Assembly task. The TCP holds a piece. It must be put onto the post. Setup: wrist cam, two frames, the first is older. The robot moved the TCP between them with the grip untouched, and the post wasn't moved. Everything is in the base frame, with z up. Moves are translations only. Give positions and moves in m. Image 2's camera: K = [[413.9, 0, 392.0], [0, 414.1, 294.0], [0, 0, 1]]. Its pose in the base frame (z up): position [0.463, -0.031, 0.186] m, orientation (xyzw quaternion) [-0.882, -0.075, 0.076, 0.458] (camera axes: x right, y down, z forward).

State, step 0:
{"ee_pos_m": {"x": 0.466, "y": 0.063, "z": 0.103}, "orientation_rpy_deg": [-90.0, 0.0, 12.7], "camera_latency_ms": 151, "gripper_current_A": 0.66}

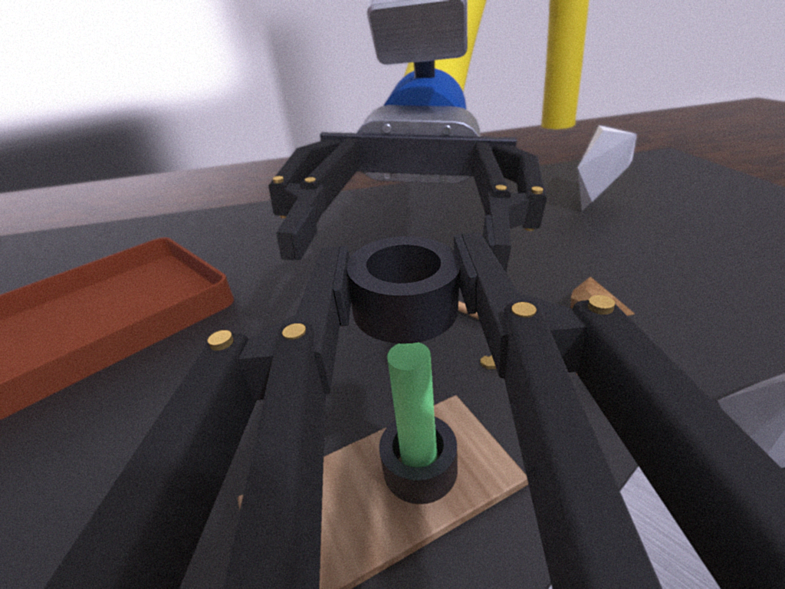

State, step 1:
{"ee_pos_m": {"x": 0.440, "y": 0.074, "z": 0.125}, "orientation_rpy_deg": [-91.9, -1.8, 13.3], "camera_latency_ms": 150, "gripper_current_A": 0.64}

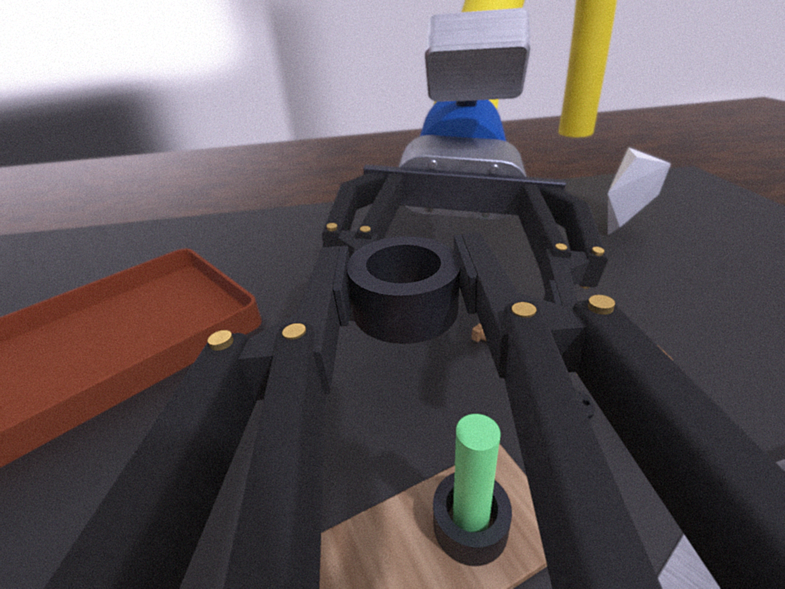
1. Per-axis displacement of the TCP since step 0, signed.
{"x": -0.026, "y": 0.011, "z": 0.022}
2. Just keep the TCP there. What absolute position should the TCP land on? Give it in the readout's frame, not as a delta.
{"x": 0.440, "y": 0.074, "z": 0.125}
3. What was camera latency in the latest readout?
150 ms
